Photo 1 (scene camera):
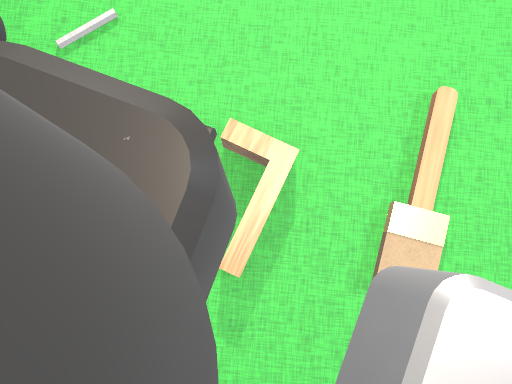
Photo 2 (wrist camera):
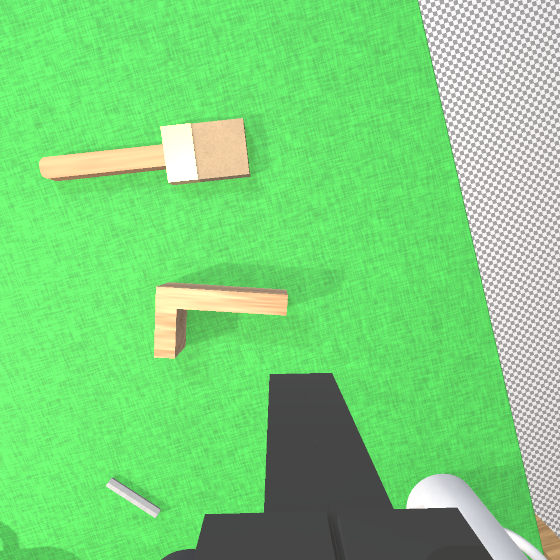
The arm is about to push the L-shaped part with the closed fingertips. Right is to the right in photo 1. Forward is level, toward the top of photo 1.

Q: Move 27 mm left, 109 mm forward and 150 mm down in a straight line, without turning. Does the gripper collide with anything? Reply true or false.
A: false
